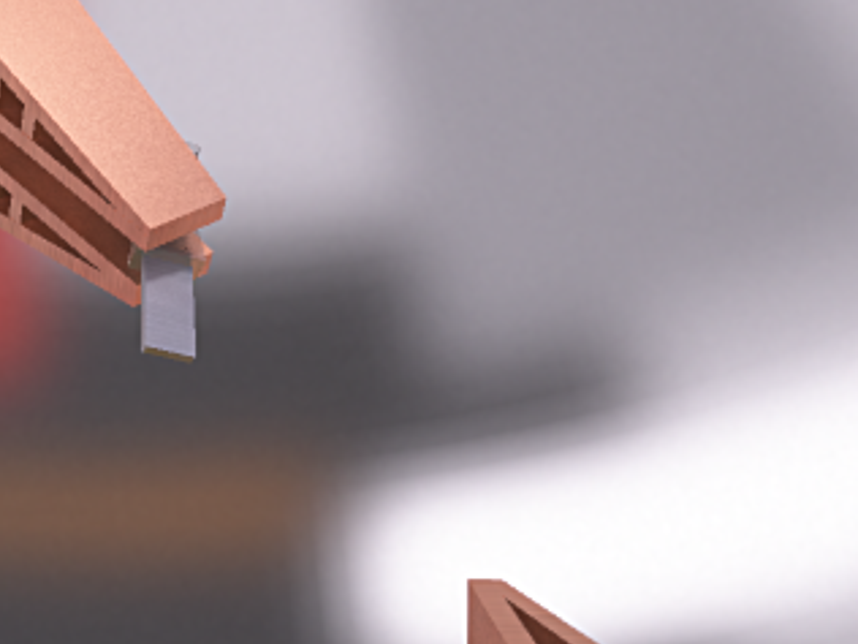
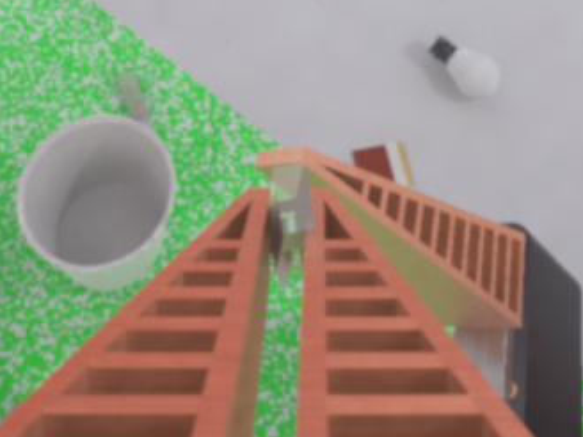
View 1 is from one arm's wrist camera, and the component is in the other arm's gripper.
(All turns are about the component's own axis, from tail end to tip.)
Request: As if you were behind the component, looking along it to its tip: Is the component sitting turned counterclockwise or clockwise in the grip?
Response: counterclockwise
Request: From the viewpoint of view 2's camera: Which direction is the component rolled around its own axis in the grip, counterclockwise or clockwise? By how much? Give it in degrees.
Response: counterclockwise, 11.2°
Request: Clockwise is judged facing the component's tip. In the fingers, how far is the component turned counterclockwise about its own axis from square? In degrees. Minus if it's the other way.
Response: -11.2
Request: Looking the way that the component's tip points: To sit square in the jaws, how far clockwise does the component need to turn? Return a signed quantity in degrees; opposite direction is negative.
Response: 11.2
